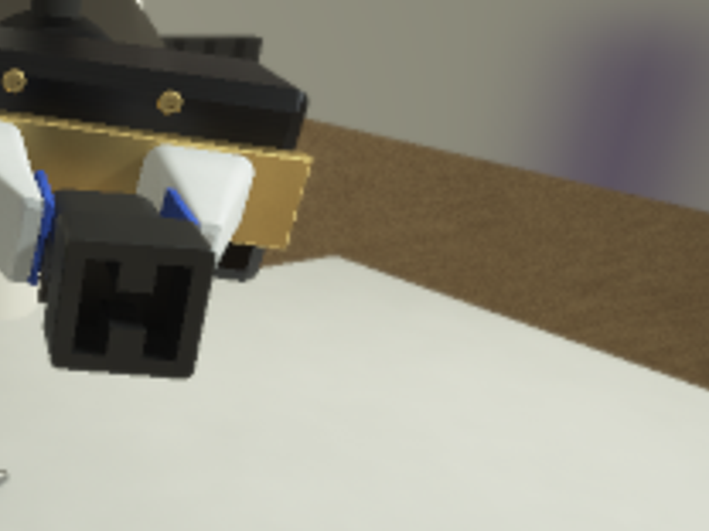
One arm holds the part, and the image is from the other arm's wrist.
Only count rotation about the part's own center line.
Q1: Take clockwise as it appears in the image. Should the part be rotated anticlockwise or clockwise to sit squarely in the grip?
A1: Clockwise
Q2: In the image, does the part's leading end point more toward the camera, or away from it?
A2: Toward
